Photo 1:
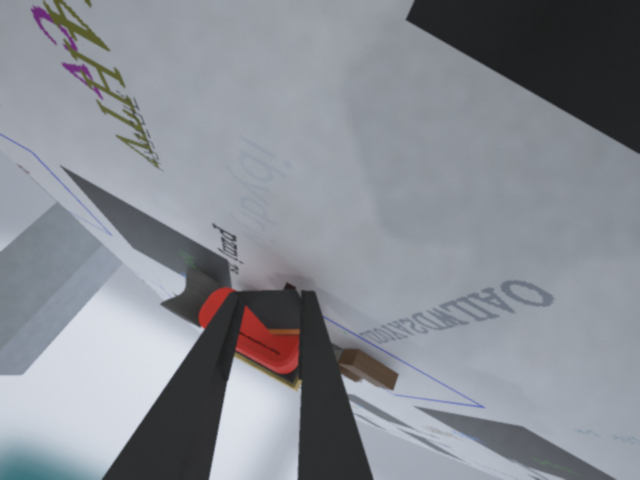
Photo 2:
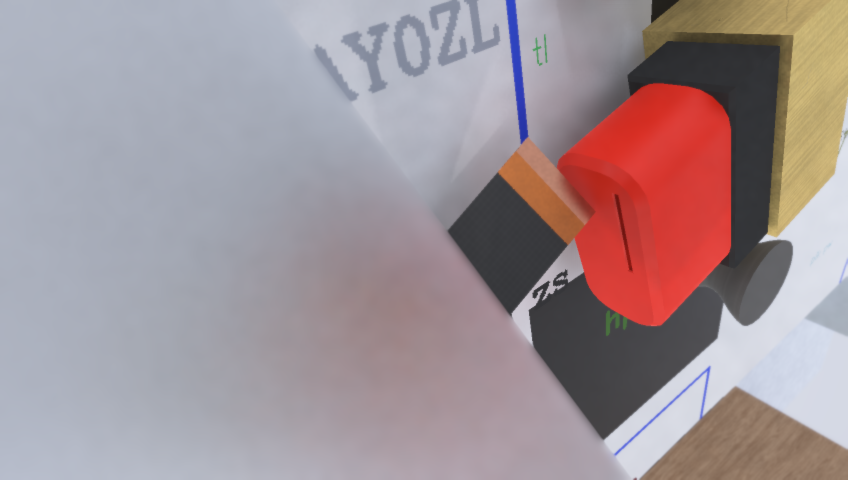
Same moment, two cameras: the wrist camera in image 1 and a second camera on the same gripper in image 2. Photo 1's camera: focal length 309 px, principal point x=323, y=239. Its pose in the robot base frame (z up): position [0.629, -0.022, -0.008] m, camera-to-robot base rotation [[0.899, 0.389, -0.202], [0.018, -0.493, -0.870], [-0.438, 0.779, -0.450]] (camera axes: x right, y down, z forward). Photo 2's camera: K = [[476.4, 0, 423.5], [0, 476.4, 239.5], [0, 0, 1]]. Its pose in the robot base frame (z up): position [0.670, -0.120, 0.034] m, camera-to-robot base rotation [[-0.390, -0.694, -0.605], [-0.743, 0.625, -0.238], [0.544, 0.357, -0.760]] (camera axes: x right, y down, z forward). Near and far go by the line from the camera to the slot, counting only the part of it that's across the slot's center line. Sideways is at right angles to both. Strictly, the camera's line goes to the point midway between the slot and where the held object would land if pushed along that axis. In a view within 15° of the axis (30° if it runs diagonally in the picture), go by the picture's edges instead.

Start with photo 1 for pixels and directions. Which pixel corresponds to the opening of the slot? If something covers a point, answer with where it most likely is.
x=258, y=342
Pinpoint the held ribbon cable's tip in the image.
x=297, y=336
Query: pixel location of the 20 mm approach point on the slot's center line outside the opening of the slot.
x=250, y=333
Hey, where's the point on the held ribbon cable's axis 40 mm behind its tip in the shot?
x=272, y=301
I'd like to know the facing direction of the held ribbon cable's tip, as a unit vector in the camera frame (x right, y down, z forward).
[0.17, 0.57, 0.80]
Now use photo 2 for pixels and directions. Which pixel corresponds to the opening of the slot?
x=623, y=235
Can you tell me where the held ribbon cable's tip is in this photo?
x=562, y=175
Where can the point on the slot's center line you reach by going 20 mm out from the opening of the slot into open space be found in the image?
x=562, y=294
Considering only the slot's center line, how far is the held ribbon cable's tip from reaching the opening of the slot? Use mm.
3 mm
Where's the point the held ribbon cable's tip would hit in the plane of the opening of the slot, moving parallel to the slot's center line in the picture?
x=571, y=167
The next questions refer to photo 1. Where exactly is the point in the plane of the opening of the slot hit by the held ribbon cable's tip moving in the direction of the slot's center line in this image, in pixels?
x=297, y=337
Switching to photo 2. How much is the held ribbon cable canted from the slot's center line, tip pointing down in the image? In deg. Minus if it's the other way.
-7
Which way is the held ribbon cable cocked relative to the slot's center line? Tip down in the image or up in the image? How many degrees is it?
up, 7°
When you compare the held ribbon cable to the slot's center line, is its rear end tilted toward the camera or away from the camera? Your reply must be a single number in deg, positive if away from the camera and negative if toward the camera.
10
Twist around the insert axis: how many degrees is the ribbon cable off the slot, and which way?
23°, counterclockwise
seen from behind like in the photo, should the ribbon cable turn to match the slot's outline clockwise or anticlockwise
clockwise
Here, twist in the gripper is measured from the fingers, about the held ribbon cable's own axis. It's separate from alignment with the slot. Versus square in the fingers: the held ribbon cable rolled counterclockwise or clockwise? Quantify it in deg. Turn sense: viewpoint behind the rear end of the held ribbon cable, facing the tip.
clockwise, 4°
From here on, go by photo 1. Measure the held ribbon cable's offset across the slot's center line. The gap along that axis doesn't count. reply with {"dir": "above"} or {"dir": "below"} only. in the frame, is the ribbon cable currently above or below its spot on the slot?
{"dir": "above"}
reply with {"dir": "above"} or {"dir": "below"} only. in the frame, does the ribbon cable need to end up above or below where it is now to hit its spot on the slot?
{"dir": "below"}
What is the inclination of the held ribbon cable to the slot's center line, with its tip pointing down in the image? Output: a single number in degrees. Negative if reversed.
6
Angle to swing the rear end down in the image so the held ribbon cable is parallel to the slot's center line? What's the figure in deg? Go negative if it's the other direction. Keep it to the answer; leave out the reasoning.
6
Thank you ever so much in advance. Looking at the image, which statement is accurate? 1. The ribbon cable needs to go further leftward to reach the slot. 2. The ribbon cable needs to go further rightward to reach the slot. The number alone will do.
1
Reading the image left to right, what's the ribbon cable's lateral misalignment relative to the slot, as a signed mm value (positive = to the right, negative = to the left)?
+19 mm
